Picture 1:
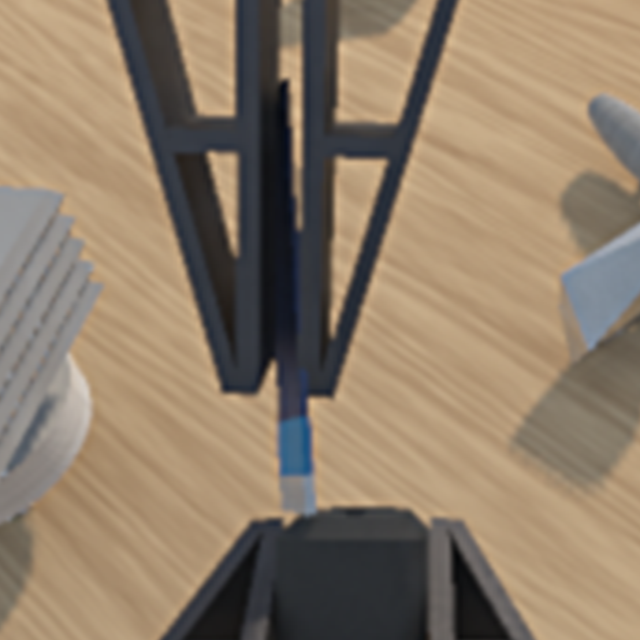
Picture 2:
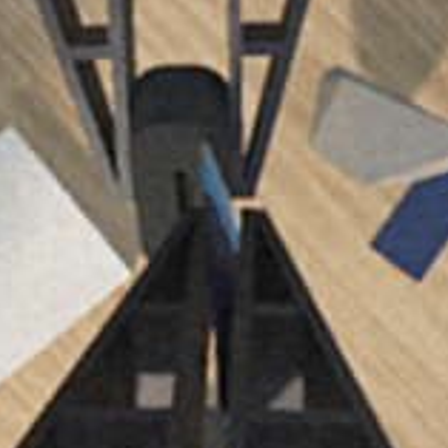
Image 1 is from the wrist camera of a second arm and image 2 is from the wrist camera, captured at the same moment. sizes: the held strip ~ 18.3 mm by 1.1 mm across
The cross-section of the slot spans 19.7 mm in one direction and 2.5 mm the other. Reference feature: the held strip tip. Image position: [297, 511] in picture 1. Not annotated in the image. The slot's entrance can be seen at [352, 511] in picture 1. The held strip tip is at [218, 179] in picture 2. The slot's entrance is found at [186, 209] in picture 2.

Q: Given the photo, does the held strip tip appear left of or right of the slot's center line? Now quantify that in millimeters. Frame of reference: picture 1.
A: 6.1 mm left
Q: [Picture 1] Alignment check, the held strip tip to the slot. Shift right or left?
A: right
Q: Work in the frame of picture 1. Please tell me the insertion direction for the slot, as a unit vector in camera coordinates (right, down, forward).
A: [0.00, 1.00, -0.02]
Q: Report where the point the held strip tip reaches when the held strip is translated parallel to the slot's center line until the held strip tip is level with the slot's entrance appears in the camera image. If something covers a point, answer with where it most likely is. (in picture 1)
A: [297, 514]
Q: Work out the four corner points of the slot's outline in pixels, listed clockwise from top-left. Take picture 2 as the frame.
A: [175, 171], [190, 171], [196, 245], [182, 245]
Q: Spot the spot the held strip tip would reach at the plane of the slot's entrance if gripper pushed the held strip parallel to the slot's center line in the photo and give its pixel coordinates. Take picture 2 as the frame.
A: [218, 178]
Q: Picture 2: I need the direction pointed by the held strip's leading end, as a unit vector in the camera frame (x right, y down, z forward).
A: [-0.08, -0.72, 0.69]
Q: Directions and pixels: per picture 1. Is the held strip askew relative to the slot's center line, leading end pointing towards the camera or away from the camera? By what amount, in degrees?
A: 0°
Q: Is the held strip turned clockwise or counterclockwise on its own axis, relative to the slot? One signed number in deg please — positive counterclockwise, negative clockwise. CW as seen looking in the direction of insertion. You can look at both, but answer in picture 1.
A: 13
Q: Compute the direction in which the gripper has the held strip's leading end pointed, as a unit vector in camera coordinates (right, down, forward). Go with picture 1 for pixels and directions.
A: [0.06, 1.00, -0.01]
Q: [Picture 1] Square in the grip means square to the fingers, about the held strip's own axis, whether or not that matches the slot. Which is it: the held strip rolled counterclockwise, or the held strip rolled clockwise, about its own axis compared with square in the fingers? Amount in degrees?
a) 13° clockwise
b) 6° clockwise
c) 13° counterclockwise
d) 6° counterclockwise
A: c
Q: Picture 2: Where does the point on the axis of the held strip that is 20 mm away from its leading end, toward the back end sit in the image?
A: [226, 280]
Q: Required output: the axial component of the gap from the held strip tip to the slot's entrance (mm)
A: 0.3
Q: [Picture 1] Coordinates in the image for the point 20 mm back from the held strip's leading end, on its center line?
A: [287, 328]
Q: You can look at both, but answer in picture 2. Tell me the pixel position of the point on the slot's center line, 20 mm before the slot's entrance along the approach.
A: [183, 310]
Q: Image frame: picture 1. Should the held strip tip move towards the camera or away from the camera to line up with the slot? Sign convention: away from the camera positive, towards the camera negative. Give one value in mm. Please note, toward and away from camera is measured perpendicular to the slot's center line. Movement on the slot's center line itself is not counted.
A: 7.6
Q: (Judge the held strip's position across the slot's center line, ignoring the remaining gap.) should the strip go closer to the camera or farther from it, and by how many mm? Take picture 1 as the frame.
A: farther from the camera, 7.6 mm
